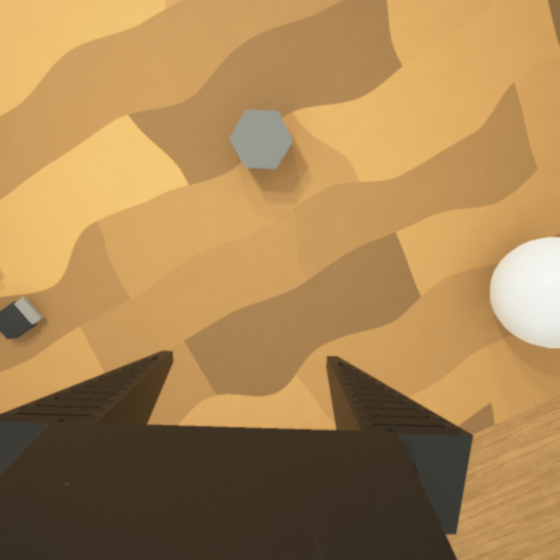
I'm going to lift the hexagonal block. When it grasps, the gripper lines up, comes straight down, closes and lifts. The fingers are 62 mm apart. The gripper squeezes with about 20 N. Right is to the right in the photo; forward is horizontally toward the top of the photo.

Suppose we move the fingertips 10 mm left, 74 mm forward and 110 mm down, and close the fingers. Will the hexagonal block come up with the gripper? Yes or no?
No

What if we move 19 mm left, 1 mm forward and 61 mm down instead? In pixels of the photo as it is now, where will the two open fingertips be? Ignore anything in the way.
(167, 307) and (279, 310)

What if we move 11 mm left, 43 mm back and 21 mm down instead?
(166, 420) and (295, 424)
